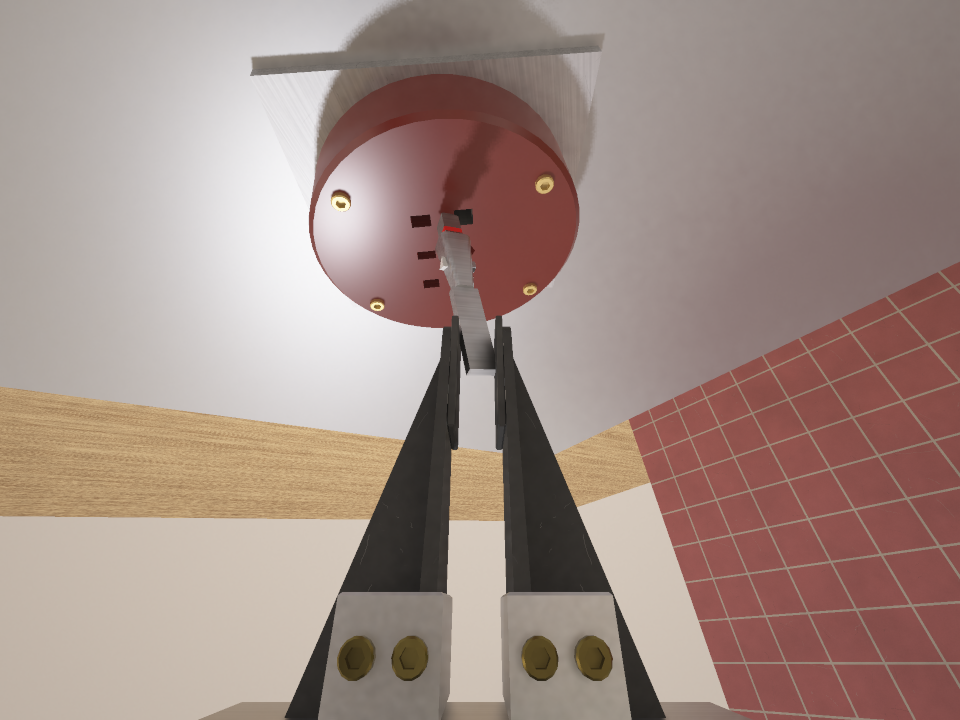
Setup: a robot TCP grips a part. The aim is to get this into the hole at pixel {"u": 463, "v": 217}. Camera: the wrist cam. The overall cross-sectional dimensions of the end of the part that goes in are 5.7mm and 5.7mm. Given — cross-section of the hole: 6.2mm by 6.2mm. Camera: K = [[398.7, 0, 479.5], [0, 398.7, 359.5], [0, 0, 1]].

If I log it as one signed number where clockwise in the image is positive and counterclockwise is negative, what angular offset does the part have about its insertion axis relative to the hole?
21°
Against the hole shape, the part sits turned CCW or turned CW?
CW
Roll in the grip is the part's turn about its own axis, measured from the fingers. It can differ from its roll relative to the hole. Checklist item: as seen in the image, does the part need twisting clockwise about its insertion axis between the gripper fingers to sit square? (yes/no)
No
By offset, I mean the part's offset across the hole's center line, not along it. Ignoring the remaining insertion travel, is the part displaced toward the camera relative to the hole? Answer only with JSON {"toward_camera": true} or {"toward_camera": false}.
{"toward_camera": true}
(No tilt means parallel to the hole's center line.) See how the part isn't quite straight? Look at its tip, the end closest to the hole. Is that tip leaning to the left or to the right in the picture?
Left
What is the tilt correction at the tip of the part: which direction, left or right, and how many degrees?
Right, 4°
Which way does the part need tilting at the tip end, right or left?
Right
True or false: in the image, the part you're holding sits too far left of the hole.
True
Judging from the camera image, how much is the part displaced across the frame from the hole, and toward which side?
5.7 mm toward the left
